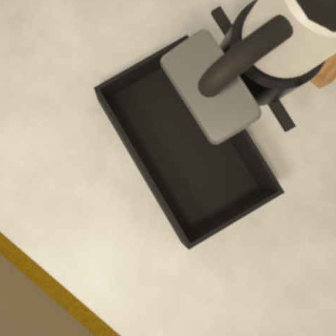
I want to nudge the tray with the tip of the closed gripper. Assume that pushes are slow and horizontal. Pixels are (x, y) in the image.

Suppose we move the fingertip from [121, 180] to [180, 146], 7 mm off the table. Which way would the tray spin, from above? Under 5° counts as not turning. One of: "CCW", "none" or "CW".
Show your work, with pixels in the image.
In the image, it goes mostly right.
The center of mass is at [182, 143].
The push's line passes through the center of mass.
Pushing right, through the center of mass, slides it with almost no turn.
Answer: none
